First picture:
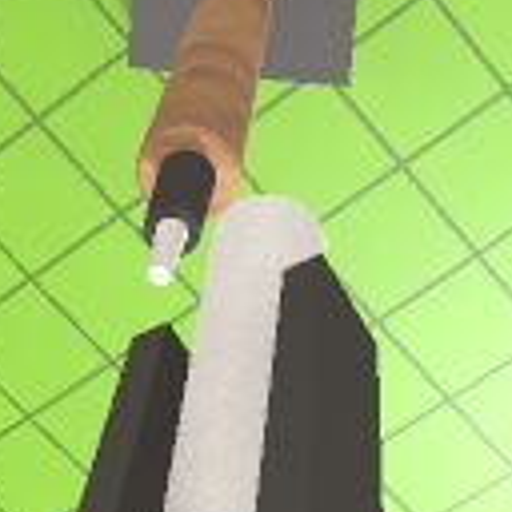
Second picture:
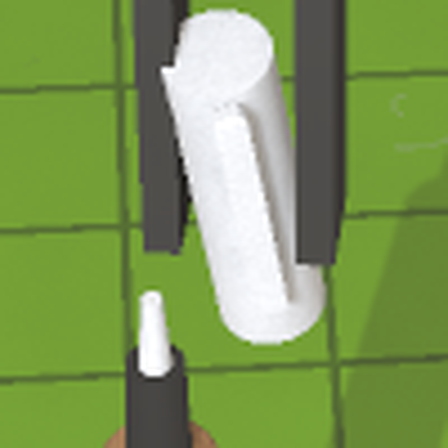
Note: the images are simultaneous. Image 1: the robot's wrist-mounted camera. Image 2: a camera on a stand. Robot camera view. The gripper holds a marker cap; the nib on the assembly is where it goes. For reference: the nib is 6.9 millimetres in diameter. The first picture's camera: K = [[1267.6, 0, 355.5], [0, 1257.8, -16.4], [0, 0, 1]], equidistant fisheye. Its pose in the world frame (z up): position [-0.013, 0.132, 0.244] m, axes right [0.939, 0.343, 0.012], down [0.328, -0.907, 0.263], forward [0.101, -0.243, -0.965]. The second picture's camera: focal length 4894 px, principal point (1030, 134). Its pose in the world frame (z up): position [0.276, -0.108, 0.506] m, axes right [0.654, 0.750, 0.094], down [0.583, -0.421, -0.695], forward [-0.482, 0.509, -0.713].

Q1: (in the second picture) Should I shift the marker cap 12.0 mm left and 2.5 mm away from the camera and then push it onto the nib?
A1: Not yet. Tilt the marker cap's back end 7 degrees right and 7 degrees away from the camera, pivoting on its leading end. Then make that move, and slide it straight on.
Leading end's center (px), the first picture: (269, 237)
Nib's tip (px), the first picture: (159, 276)
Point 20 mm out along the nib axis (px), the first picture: (129, 386)
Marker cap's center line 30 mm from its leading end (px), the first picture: (242, 464)
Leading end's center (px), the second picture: (272, 301)
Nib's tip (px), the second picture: (151, 299)
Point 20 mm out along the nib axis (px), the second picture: (144, 161)
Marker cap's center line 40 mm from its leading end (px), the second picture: (217, 58)
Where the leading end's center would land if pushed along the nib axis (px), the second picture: (273, 312)
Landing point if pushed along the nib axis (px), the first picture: (270, 230)
